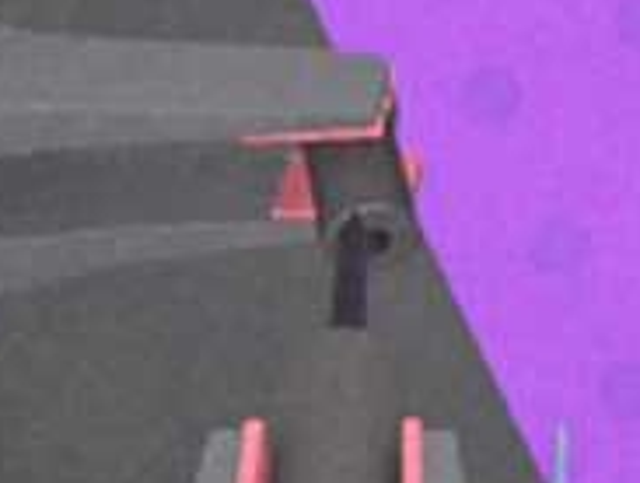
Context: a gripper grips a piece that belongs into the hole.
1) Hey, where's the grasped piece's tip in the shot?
(355, 211)
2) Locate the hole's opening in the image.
(371, 242)
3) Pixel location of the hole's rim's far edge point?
(374, 255)
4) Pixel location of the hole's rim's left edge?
(351, 247)
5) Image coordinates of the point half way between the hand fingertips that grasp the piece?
(335, 461)
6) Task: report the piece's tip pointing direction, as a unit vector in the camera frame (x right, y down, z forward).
[0.01, -0.53, 0.85]
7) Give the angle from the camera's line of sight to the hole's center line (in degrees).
48.3 degrees
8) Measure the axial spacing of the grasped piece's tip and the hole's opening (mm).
1.5 mm
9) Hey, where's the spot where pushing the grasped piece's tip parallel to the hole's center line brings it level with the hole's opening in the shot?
(353, 203)
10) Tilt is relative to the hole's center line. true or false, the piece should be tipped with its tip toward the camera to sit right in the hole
true
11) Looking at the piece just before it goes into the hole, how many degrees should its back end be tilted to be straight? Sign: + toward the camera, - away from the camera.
-17.4°
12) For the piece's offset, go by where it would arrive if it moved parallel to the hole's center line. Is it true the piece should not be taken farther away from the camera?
No
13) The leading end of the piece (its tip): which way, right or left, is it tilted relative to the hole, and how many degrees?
Right, 8.0°
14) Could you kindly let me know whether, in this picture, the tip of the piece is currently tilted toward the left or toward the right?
The tip is tilted toward the right.
